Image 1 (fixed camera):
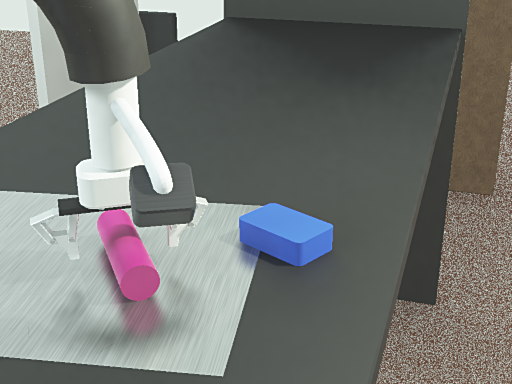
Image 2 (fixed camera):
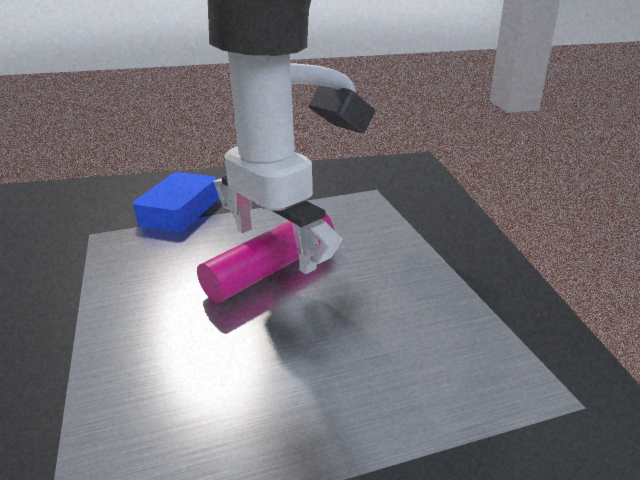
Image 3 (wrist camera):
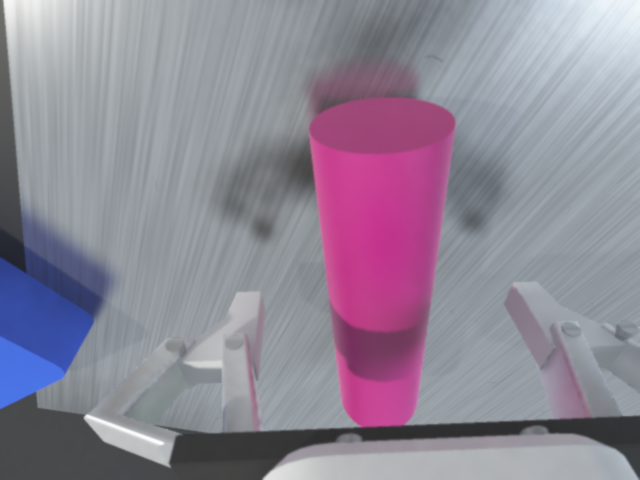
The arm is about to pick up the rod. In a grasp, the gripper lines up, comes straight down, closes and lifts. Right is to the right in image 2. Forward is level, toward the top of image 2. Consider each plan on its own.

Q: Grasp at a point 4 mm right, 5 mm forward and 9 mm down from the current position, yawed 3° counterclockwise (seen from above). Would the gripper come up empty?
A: No.

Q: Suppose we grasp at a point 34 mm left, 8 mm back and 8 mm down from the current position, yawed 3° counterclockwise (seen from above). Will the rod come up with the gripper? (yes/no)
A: yes

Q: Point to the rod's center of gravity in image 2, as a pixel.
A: (269, 252)

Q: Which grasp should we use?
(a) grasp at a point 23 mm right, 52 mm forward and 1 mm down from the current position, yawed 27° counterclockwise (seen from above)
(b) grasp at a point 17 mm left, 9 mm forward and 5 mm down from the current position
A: (b)

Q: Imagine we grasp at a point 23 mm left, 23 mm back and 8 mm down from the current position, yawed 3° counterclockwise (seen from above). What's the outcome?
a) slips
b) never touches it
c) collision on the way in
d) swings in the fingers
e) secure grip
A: e

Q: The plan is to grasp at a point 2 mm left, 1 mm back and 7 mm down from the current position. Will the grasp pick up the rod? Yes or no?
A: Yes

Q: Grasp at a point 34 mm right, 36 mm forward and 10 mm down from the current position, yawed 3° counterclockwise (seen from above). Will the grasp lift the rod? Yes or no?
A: Yes

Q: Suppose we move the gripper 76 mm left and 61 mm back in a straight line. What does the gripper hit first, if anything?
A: Nothing

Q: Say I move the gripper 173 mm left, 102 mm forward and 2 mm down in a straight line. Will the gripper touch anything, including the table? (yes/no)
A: yes
